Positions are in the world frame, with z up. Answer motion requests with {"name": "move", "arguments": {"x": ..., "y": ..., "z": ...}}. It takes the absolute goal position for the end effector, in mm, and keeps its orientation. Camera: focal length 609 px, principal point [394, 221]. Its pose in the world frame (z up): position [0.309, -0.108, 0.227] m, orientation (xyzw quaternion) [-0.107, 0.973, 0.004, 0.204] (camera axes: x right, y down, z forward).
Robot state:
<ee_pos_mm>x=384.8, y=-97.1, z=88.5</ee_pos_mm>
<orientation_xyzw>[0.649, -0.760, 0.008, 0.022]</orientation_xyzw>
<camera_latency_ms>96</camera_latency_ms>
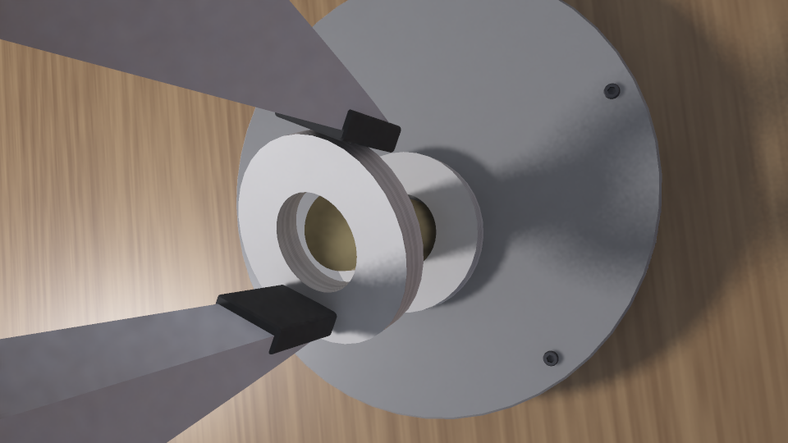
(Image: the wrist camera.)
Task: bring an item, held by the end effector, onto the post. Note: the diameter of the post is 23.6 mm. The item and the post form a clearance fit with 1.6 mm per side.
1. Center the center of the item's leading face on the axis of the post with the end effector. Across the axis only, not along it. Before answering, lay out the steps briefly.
Now at x=384.8, y=-97.1, z=88.5
Move by x=4.2, y=-0.6, z=0.0
x: 384.8 + 4.2 = 389.0
y: -97.1 - 0.6 = -97.7
z: 88.5 + 0.0 = 88.5
Answer: {"name": "move", "arguments": {"x": 389.0, "y": -97.7, "z": 88.5}}
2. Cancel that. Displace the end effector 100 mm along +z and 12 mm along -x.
{"name": "move", "arguments": {"x": 372.8, "y": -97.1, "z": 188.5}}
